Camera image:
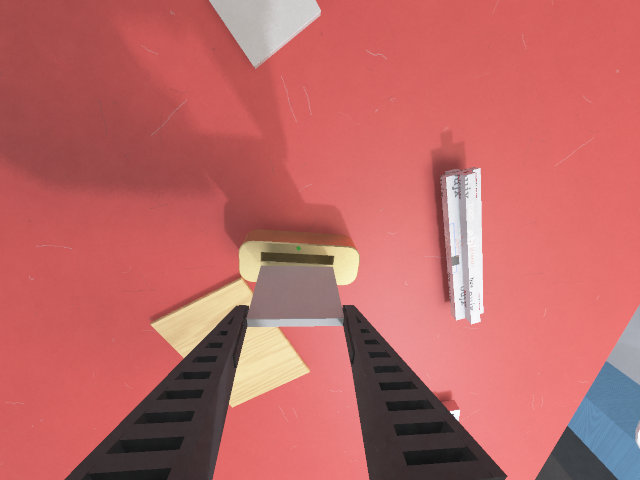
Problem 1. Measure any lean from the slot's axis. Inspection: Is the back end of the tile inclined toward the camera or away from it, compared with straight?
The back end is inclined 4° away from the camera.
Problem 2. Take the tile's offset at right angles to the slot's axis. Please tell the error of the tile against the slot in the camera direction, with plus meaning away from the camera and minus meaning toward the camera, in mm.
+3.9 mm
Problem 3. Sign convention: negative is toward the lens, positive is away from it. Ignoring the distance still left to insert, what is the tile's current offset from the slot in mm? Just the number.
3.9
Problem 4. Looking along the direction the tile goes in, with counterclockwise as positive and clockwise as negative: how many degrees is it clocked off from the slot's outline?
2°
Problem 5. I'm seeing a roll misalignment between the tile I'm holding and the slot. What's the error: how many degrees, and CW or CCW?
2° CCW
